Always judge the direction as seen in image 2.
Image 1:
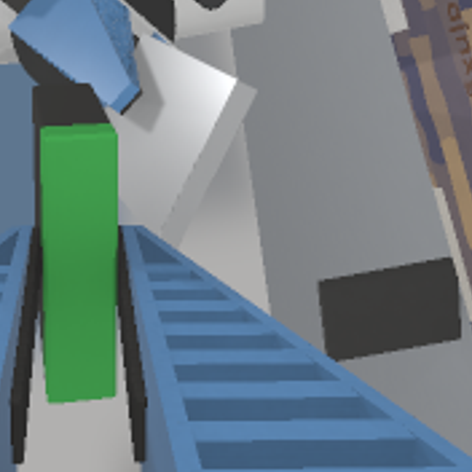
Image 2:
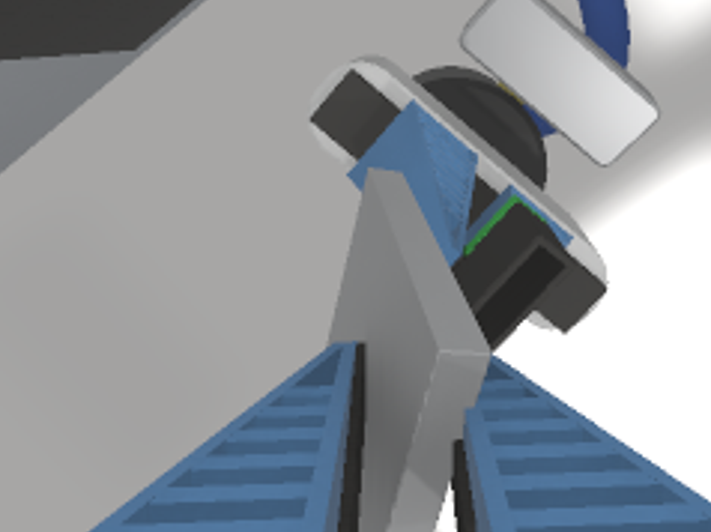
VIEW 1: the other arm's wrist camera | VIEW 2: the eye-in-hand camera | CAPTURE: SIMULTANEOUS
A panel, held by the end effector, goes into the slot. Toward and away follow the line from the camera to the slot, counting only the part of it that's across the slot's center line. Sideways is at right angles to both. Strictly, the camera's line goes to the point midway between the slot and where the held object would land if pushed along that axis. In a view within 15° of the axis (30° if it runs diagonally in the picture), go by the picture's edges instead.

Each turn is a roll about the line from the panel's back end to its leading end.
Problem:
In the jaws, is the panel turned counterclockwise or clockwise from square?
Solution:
clockwise
